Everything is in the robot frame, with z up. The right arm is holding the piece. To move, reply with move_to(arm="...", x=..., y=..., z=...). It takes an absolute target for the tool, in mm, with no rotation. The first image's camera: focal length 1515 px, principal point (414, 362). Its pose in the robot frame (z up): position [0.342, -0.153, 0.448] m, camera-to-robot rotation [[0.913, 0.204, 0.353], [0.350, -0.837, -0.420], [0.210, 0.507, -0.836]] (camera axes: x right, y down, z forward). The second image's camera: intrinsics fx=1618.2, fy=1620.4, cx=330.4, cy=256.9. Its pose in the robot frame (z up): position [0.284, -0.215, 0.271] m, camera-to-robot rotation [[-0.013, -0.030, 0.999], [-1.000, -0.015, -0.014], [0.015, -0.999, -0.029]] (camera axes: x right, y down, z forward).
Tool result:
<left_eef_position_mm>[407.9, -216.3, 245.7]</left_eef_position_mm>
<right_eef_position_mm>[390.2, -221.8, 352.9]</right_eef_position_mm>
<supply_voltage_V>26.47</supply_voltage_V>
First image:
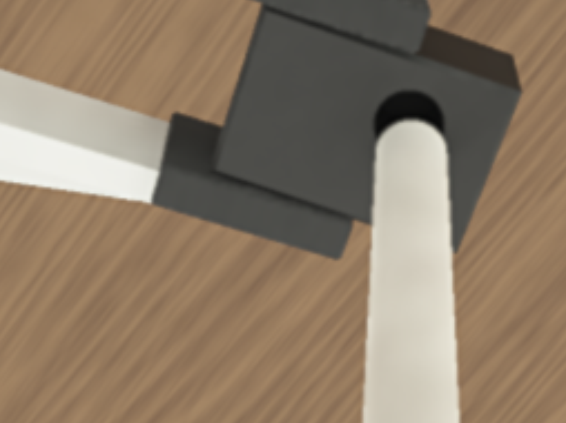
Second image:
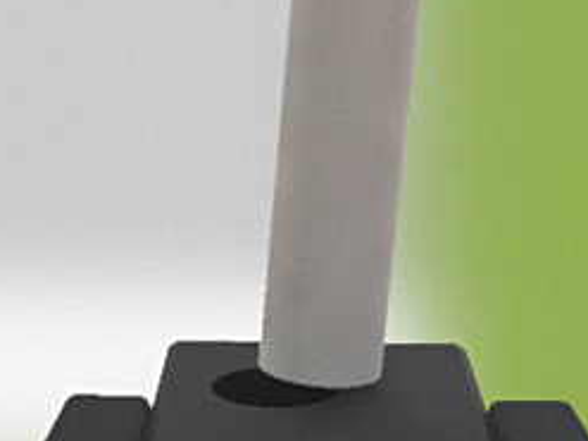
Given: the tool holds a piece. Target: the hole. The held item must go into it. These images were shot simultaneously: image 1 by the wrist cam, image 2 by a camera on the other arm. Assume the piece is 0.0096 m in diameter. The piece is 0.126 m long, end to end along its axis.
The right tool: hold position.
move_to(arm="right", x=390.2, y=-221.8, z=352.9)

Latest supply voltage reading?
26.47 V

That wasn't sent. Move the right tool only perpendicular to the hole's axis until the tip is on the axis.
move_to(arm="right", x=388.6, y=-218.3, z=352.6)
